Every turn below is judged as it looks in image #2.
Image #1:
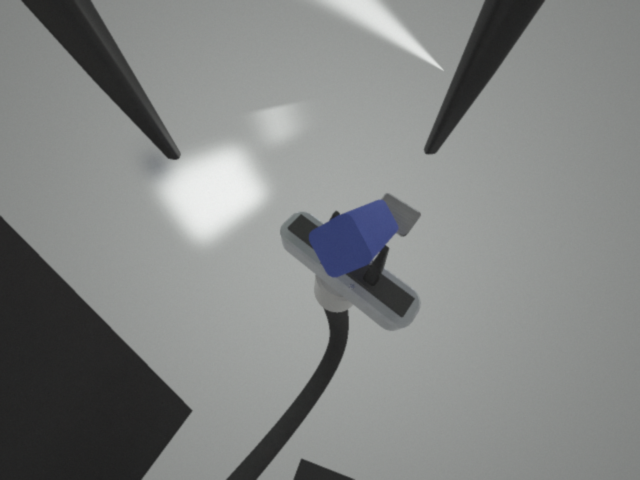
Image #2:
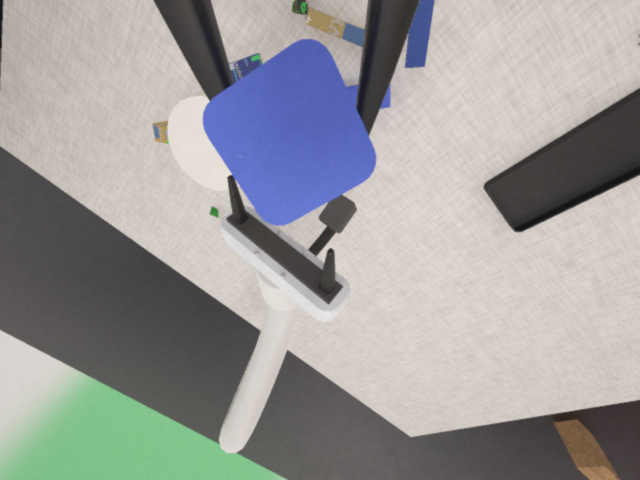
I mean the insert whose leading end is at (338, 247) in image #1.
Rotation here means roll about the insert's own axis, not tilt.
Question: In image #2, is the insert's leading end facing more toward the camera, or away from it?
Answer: Away

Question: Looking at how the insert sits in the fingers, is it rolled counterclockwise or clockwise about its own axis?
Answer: Counterclockwise
